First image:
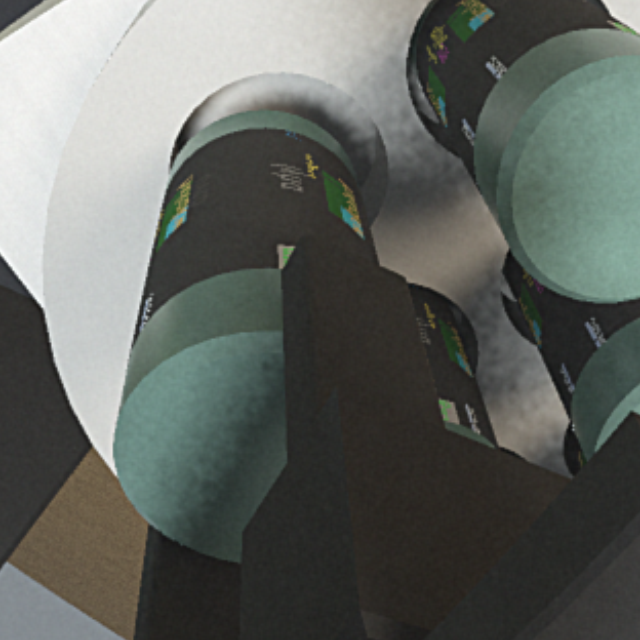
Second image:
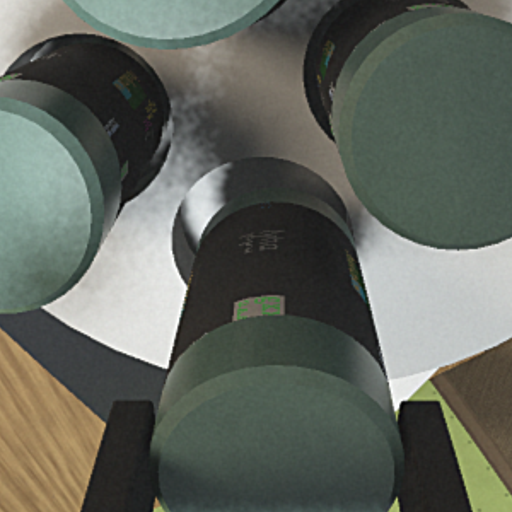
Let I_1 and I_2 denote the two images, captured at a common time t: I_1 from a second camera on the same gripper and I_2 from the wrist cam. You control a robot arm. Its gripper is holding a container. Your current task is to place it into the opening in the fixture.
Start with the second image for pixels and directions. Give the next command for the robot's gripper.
Move the container 4 mm to the left. Then slide it straight in.
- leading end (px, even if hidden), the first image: (262, 197)
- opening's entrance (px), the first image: (279, 177)
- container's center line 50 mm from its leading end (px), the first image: (264, 310)
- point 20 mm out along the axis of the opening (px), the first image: (281, 213)
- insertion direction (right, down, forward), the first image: [-0.01, -0.62, 0.78]
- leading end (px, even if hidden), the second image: (276, 260)
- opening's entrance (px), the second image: (262, 244)
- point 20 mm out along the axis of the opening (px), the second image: (261, 273)
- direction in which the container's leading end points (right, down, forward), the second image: [0.00, -0.61, 0.79]
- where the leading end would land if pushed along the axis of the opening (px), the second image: (276, 252)
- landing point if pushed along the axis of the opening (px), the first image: (262, 187)
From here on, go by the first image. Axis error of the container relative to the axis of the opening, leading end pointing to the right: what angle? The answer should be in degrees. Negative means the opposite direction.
0
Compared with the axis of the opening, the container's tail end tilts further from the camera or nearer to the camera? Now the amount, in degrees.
0°
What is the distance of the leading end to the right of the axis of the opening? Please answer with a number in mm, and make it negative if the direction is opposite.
-4
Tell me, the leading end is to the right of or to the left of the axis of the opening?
left
